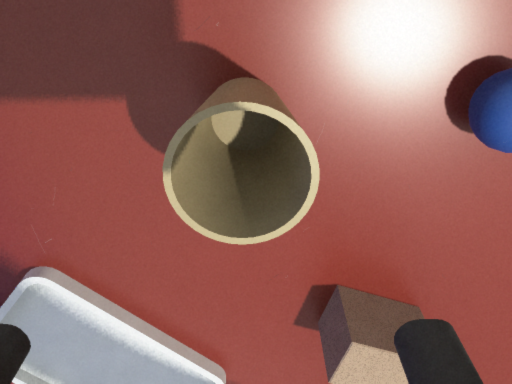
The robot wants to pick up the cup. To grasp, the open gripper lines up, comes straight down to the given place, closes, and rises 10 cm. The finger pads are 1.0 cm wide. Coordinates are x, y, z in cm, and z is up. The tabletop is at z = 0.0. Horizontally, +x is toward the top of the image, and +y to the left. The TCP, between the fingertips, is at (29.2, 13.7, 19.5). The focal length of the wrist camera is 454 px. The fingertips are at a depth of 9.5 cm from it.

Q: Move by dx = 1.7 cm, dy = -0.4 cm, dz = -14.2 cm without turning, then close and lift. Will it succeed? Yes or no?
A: No

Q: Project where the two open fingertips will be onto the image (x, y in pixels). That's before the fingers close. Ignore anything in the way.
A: (165, 89) and (324, 87)

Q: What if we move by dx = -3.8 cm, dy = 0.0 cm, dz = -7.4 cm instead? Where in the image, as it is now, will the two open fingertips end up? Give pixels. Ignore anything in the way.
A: (136, 269) and (328, 267)

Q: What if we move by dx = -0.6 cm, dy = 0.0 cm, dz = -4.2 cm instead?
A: (99, 247) and (351, 244)
